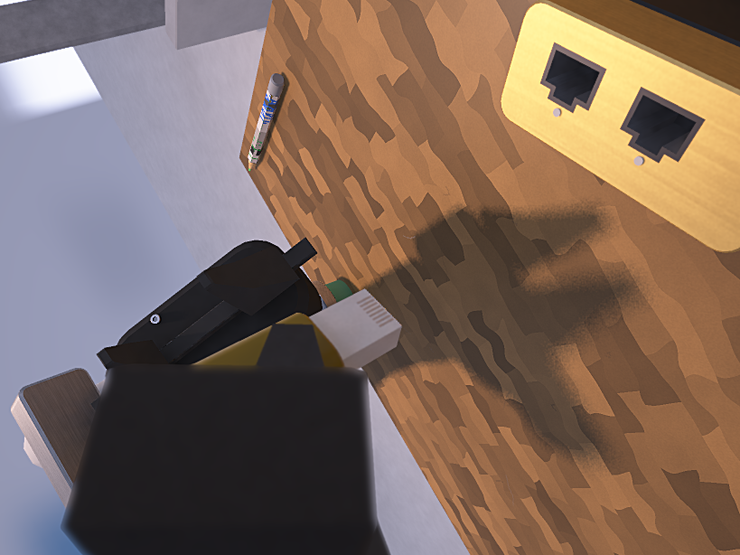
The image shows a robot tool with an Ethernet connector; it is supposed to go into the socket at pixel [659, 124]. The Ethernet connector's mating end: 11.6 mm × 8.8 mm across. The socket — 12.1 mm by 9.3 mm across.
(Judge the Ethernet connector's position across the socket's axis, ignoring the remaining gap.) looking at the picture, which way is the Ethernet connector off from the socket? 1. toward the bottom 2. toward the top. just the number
1
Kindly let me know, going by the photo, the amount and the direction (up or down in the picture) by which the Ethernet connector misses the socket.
Down, 7.3 mm
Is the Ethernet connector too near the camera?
No
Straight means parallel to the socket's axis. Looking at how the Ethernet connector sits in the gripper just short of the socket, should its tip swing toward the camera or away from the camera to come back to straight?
Its tip should swing 3° toward the camera.
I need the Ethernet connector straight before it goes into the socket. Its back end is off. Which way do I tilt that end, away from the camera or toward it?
Away from the camera.
